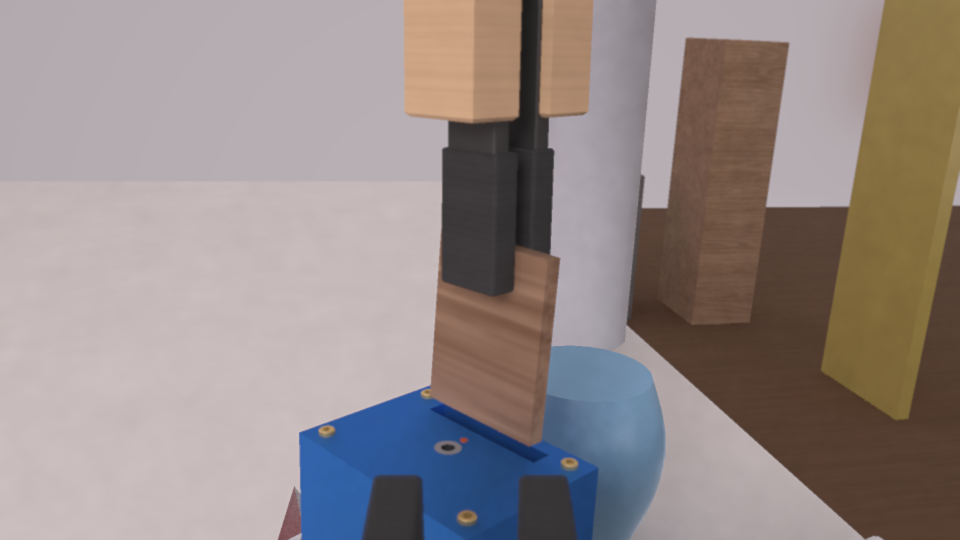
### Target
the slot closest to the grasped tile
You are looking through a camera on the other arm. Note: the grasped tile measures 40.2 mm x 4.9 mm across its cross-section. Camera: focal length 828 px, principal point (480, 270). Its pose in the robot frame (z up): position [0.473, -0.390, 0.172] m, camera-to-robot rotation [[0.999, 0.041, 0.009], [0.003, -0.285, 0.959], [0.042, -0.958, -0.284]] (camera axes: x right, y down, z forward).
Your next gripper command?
Swing the grasped tile's tail end 2° towards the camera, pivoting on its leading end. Shift the grasped tile 1.1 mm right and 1.5 mm towards the camera. Then guide it straight in.
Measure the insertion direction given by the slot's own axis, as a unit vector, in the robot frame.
[0.00, 0.00, -1.00]
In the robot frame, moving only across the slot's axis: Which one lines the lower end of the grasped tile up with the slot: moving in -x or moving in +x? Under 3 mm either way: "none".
none
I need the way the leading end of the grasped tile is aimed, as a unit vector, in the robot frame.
[-0.03, -0.04, -1.00]
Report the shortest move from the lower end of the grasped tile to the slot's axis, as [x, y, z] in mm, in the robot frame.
[1.1, -1.5, 0.0]
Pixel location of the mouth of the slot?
(486, 431)
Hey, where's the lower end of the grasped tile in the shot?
(482, 418)
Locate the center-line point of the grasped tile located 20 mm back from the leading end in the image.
(488, 352)
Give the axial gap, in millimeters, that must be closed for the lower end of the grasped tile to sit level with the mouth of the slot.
3.2 mm
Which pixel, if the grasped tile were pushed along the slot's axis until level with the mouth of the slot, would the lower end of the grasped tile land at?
(482, 428)
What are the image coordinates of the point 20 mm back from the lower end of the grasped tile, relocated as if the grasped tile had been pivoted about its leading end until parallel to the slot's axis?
(485, 353)
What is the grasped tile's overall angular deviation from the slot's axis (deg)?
3
